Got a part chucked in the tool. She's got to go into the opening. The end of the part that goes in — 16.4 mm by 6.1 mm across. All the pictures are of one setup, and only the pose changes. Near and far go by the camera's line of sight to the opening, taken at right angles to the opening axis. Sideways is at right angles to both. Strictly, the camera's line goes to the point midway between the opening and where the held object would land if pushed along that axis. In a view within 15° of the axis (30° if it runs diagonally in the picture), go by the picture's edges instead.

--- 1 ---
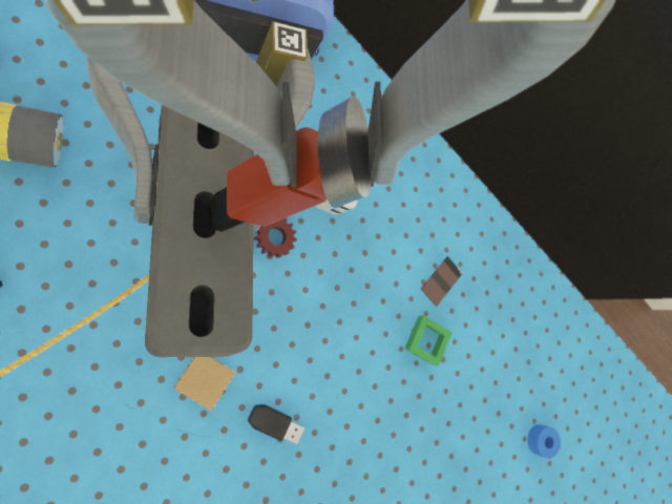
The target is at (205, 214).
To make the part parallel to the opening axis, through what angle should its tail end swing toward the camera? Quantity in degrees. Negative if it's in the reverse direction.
12
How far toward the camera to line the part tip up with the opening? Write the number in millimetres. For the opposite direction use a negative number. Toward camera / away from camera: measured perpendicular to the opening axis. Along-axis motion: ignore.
1.7
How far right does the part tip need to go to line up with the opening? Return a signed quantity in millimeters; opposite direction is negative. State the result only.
-3.7
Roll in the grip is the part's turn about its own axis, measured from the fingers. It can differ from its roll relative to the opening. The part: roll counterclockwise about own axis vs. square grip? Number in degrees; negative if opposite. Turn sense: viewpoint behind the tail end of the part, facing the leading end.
4

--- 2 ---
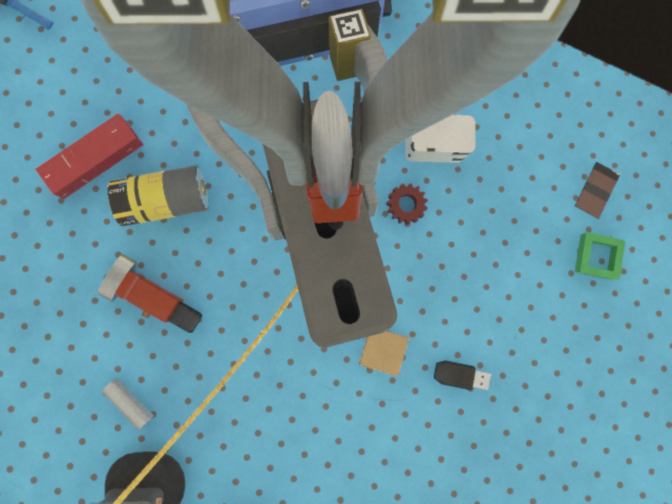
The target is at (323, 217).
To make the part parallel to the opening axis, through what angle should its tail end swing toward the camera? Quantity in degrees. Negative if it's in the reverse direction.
-2
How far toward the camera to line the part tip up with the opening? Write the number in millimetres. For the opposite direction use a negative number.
1.3
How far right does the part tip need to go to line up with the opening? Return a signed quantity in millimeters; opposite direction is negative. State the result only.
-5.1
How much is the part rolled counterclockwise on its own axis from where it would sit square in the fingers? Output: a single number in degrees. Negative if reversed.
3

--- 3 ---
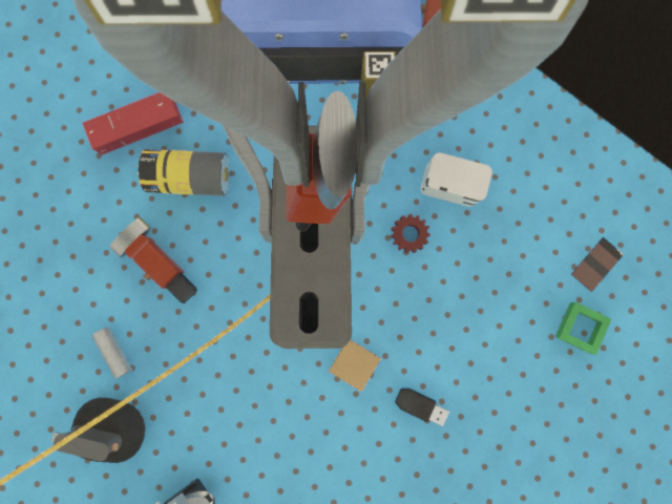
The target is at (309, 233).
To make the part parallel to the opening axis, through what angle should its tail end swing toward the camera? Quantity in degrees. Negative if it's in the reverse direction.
-3
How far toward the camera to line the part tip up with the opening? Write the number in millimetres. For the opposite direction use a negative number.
1.7
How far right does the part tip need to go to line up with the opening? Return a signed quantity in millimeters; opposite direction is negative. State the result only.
1.6
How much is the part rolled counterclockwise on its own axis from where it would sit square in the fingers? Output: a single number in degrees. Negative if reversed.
0

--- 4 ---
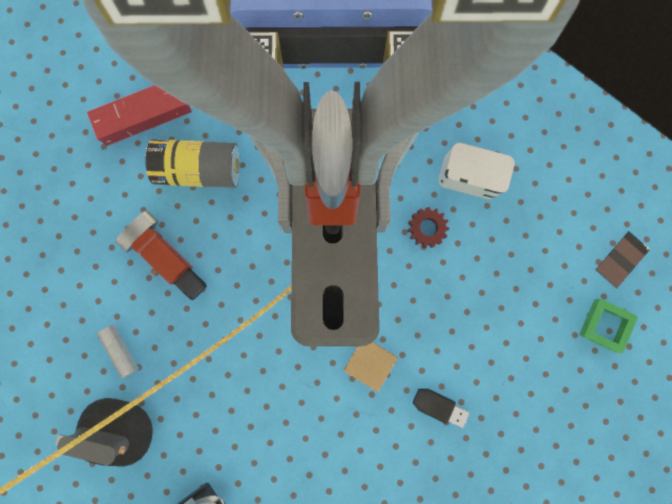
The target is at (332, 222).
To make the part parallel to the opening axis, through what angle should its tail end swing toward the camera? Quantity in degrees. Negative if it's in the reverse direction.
0
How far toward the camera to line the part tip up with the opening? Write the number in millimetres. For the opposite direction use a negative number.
0.0
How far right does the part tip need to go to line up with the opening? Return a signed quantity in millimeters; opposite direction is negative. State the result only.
0.0
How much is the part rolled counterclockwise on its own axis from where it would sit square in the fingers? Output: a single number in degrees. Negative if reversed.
0

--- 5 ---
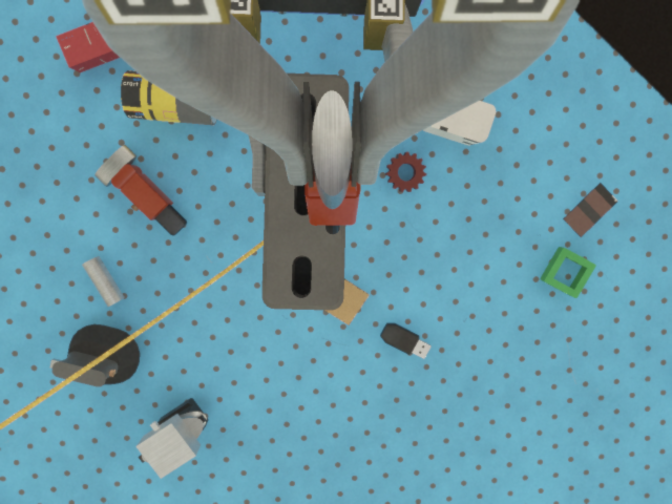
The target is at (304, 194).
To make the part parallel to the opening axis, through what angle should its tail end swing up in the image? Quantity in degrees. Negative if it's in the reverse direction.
-12
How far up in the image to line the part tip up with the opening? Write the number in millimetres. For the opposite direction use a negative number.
11.9
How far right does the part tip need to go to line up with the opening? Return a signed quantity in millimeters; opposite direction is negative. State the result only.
-12.8
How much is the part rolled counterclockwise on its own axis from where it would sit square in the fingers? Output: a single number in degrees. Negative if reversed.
0

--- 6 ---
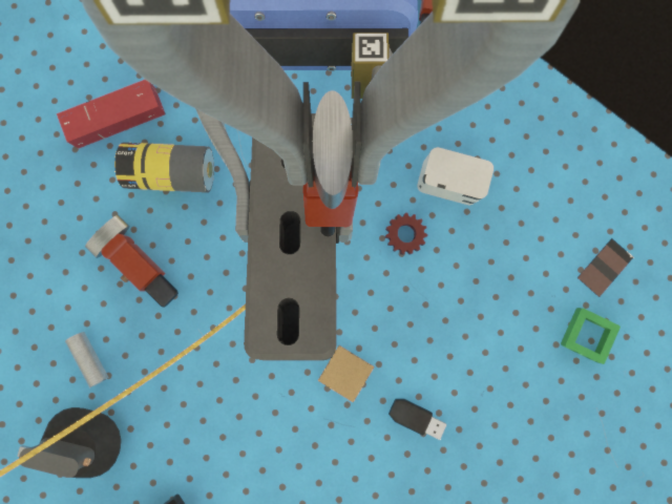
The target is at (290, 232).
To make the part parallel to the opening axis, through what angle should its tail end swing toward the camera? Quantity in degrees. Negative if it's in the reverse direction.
1
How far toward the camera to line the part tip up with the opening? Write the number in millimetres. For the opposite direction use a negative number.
2.8
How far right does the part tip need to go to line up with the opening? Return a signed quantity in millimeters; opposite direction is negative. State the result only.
-16.8
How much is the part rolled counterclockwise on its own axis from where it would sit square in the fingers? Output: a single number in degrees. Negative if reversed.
0

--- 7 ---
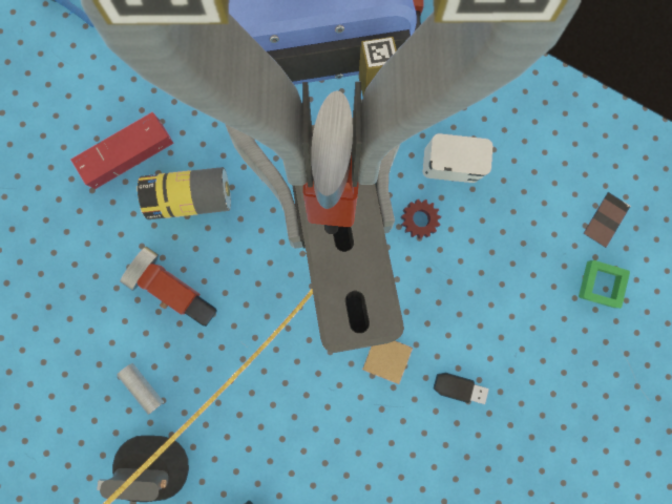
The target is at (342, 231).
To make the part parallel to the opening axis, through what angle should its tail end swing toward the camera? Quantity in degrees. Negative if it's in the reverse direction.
0
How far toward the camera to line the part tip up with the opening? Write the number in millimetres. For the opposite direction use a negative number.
1.1
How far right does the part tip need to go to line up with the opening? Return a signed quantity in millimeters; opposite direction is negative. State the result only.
4.5
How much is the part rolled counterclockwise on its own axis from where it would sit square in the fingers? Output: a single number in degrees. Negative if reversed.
-6

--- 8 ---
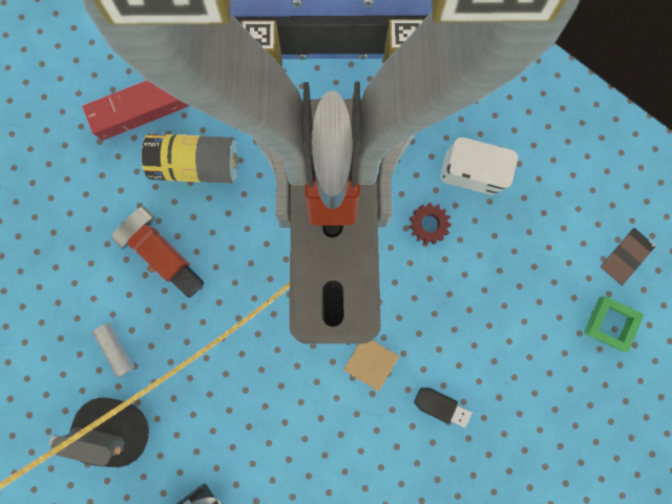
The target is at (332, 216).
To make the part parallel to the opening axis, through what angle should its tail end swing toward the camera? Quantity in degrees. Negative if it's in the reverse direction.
0
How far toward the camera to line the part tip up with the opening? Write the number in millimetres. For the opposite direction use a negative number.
-0.6
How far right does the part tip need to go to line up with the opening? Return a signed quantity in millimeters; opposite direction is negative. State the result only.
0.0
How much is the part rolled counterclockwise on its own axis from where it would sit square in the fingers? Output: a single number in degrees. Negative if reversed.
0
